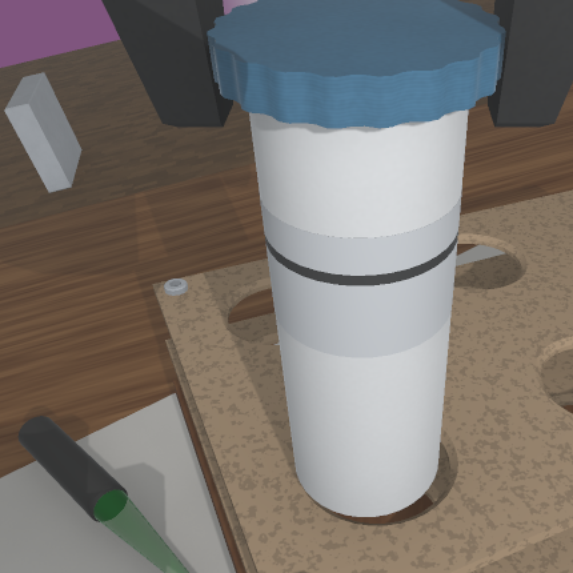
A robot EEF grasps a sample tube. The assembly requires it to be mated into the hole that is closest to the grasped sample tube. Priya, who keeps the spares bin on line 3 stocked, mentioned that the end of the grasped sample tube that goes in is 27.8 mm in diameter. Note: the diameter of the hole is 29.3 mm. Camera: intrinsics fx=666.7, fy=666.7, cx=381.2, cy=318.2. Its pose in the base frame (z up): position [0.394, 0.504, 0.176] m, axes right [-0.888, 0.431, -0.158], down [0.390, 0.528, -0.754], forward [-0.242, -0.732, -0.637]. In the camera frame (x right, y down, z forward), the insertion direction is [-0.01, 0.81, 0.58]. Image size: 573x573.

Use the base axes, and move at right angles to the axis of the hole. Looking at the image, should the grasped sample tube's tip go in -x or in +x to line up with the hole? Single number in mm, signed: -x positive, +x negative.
2.9
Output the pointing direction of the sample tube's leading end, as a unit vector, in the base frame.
[0.15, -0.06, -0.99]
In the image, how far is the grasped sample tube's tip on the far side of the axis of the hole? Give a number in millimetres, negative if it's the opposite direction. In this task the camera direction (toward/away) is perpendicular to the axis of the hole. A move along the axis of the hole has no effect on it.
-2.5
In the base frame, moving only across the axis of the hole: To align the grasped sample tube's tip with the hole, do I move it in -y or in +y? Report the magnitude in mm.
-y, 1.4 mm
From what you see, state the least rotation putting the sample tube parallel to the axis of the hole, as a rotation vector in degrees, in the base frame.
[3, -2, 1]
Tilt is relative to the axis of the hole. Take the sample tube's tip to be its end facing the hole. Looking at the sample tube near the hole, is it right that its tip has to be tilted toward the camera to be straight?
Yes
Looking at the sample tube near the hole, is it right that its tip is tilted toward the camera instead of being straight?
No
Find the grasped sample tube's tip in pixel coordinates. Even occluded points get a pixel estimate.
[366, 458]
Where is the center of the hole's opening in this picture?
[377, 458]
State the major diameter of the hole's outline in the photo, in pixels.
146 px
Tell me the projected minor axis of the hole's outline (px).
110 px
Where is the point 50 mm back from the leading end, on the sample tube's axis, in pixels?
[362, 241]
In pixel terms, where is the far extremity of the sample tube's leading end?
[367, 410]
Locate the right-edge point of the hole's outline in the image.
[450, 458]
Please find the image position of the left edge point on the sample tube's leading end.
[302, 459]
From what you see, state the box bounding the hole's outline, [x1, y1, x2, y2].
[304, 408, 449, 518]
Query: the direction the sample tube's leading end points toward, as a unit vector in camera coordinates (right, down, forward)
[0.00, 0.77, 0.64]
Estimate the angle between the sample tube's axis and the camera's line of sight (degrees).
38.6°
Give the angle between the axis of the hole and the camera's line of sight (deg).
42.5°
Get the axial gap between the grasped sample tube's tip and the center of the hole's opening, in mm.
2.8 mm
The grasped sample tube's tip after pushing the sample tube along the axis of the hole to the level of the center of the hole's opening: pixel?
[367, 468]
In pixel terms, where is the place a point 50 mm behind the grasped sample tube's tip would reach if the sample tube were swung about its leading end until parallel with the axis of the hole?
[364, 229]
